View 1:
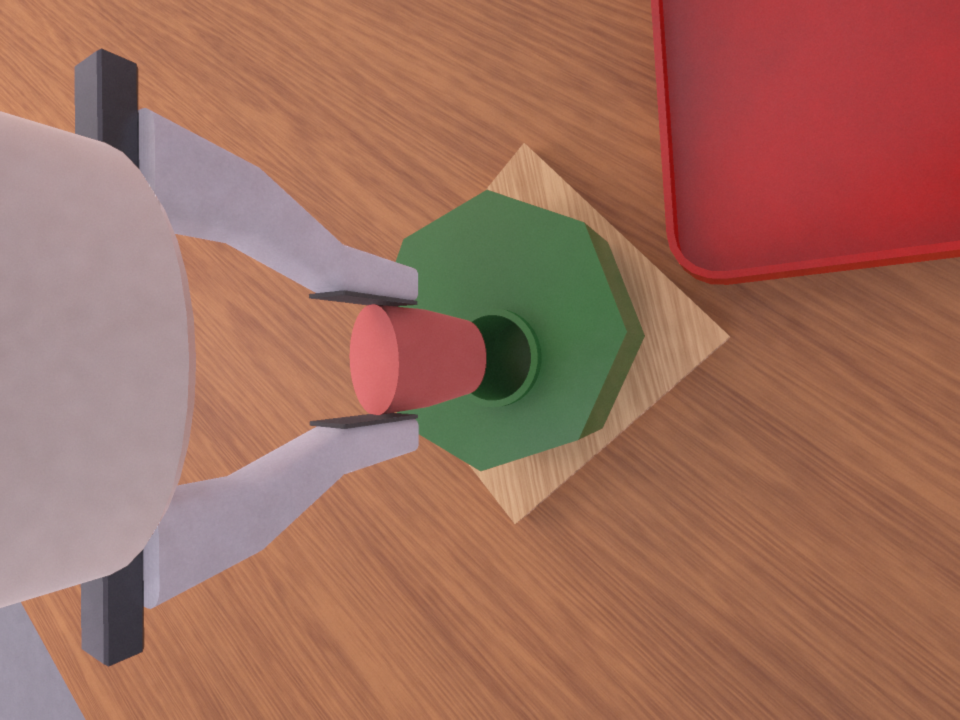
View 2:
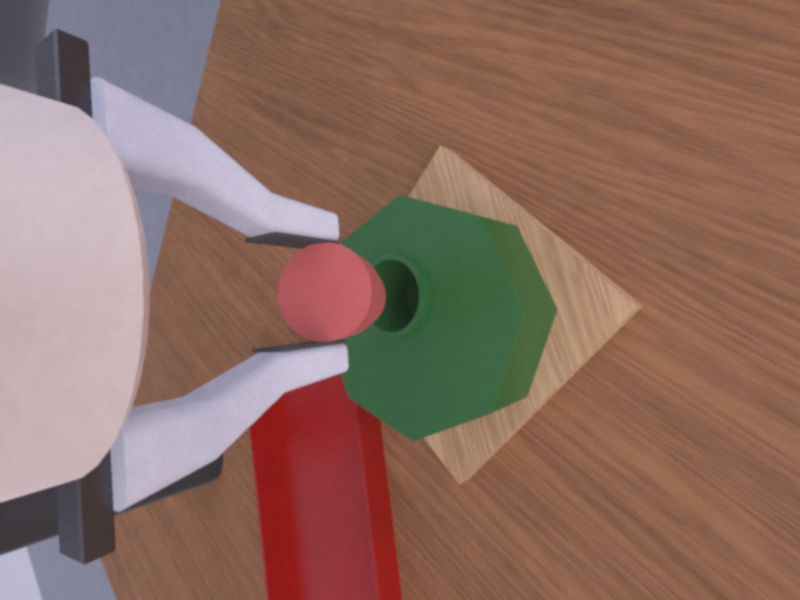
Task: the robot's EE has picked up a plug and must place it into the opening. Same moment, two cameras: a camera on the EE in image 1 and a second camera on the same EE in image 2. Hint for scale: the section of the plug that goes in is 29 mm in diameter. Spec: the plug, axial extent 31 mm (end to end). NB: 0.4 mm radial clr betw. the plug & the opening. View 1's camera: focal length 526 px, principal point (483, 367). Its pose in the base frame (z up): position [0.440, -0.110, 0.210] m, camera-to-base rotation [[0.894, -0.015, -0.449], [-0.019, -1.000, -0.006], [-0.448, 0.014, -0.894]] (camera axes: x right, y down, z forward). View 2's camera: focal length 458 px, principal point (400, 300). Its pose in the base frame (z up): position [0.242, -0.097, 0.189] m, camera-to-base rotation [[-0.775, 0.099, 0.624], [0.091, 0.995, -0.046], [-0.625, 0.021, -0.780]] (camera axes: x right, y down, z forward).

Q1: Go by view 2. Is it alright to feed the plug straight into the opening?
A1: No. Swing the plug's tail end 3° down in the image and 26° away from the camera, pivoting on its leading end. Then guide it straight in.
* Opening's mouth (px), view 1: (491, 357)
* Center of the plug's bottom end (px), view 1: (463, 357)
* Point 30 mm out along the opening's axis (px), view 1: (446, 357)
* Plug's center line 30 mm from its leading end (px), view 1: (374, 359)
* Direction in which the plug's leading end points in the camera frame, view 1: [0.79, -0.04, 0.61]
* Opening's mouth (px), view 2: (389, 295)
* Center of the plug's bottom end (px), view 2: (355, 297)
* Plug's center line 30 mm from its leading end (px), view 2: (324, 292)
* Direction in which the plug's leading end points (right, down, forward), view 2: [0.22, 0.04, 0.97]
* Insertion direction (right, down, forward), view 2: [0.63, -0.02, 0.78]
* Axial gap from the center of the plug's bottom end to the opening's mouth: 20 mm
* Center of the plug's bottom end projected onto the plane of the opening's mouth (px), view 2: (389, 296)
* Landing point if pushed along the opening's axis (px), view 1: (491, 357)
